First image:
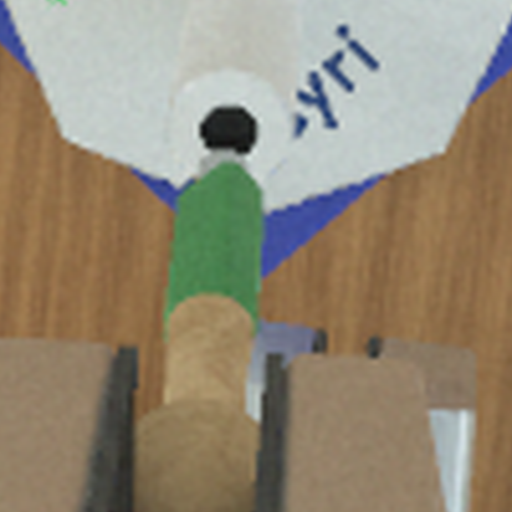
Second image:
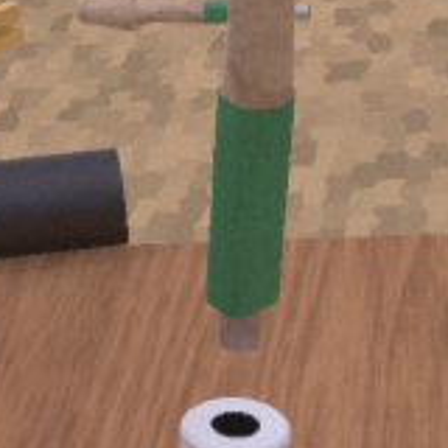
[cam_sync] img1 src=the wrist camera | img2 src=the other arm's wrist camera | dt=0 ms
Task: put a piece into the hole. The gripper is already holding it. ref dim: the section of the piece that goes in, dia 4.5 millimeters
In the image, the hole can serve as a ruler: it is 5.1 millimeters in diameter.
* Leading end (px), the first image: (223, 172)
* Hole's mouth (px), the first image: (229, 131)
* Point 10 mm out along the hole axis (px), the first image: (223, 175)
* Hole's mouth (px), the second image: (235, 424)
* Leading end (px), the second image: (239, 340)
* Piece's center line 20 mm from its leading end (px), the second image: (251, 163)
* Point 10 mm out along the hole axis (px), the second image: (239, 339)
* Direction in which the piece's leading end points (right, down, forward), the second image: [-0.09, 0.77, 0.63]
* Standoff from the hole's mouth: 10 mm
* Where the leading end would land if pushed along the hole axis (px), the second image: (235, 423)
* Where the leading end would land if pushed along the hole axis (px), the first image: (228, 130)
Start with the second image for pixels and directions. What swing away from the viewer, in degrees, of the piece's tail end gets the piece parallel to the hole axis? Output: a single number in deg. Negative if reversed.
4
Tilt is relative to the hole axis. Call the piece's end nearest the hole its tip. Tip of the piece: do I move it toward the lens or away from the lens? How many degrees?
Toward the lens, 4°
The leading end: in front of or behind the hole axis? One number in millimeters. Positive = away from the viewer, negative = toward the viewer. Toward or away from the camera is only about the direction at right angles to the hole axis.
0
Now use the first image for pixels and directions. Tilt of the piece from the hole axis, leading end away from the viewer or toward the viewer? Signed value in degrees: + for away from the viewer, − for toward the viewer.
-4
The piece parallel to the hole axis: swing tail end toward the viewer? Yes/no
Yes
